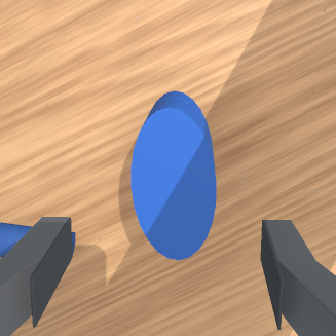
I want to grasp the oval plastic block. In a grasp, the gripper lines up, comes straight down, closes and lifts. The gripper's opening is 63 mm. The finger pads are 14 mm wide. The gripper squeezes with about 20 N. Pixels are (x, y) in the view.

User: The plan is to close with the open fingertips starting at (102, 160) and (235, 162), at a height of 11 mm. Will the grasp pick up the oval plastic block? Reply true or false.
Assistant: true
